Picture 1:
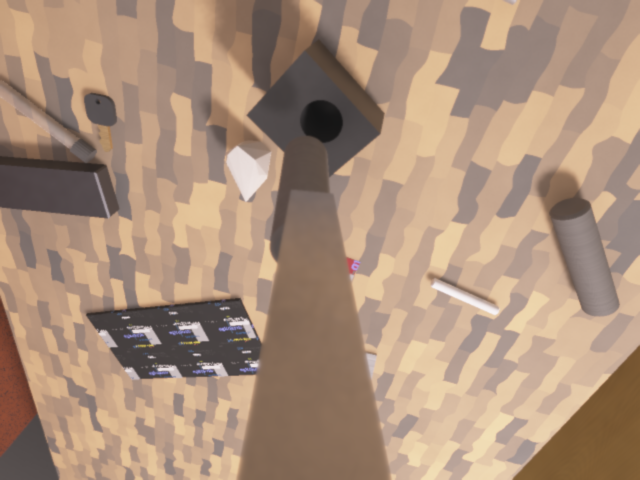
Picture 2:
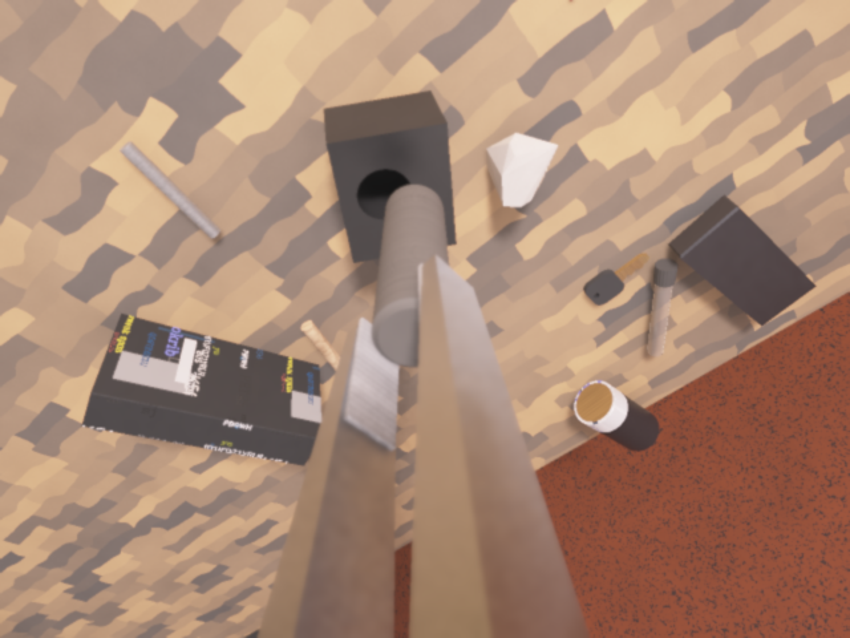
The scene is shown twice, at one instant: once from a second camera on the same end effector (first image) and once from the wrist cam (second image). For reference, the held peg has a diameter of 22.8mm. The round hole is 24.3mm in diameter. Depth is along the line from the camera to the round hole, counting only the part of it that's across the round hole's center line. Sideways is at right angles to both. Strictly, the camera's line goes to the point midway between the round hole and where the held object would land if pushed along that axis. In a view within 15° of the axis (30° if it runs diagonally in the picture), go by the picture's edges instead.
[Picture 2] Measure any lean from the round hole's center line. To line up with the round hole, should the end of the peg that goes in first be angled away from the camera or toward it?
toward
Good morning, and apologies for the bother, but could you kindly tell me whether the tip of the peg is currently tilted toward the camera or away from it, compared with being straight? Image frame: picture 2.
Away
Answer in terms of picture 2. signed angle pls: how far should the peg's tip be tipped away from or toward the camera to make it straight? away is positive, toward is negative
-9.0°
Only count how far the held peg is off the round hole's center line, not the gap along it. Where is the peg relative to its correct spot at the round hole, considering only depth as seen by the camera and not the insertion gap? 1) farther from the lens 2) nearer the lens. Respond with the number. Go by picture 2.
2
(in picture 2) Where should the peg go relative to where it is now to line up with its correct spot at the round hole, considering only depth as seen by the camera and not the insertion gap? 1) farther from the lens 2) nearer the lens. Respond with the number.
1
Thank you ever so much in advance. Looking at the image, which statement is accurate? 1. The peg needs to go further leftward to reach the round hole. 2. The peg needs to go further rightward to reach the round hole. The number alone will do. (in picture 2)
1
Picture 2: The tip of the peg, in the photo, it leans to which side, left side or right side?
right
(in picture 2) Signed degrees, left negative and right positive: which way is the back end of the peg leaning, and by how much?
-7.0°
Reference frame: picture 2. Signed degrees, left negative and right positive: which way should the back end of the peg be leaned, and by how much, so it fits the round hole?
+7.0°
